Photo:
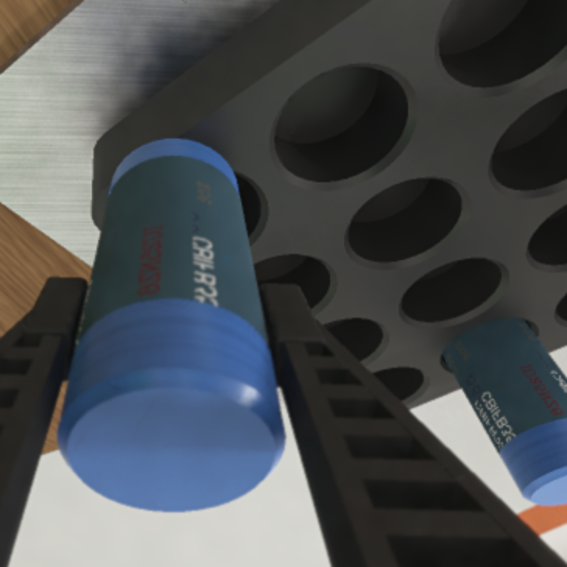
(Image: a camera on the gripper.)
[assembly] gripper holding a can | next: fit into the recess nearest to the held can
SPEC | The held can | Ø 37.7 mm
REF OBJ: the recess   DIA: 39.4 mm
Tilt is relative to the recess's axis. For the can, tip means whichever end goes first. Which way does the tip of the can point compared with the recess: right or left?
Right

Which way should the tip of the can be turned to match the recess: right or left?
Left

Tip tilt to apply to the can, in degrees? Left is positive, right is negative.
+4°

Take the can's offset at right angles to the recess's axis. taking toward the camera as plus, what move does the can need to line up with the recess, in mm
-16 mm

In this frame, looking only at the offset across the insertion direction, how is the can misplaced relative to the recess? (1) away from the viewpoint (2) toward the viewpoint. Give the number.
2

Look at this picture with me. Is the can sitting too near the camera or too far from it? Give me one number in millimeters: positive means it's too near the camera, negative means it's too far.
+16 mm

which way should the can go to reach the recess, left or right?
right

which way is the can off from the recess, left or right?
left

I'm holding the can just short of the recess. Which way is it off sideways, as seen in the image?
Left.

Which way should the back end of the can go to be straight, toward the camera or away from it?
Away from the camera, by 9°.

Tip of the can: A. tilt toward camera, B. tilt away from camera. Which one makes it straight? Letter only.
A

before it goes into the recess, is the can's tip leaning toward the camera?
no
